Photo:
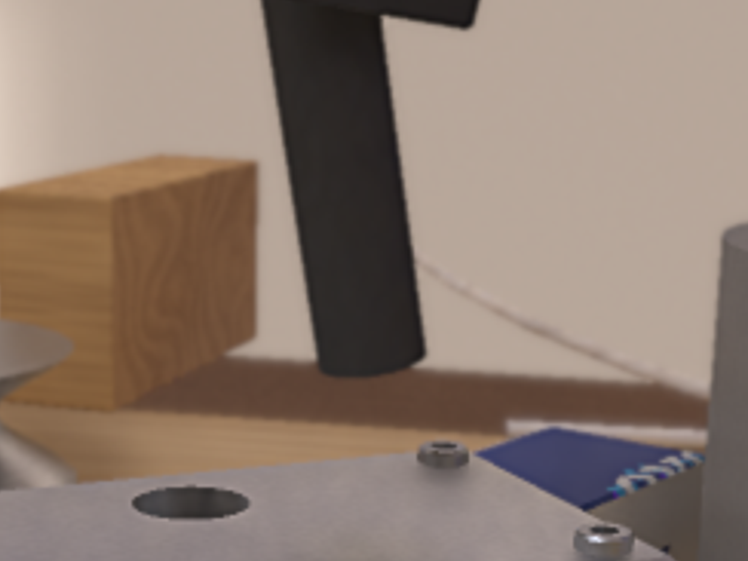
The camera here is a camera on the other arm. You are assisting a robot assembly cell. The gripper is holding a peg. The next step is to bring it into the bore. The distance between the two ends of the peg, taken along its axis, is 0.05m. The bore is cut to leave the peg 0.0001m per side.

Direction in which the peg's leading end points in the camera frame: [0.13, 0.93, 0.33]
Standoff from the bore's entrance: 12.0 mm
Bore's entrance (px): [191, 502]
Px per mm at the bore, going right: 10.7
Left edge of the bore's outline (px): [131, 502]

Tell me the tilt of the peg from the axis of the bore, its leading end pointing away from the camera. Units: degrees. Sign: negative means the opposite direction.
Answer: 5

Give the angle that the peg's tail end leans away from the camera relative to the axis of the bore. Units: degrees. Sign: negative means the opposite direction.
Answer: -5

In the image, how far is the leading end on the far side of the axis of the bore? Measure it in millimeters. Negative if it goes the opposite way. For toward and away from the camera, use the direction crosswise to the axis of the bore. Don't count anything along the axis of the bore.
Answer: 9.5

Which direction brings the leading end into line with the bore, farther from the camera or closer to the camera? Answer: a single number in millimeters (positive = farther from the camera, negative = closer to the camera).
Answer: -9.5
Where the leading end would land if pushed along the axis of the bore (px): [369, 478]
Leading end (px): [372, 360]

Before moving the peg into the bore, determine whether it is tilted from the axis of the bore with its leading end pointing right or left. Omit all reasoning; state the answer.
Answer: Right
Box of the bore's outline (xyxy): [131, 486, 250, 520]
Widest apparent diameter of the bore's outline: 119 px
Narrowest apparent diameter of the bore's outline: 33 px
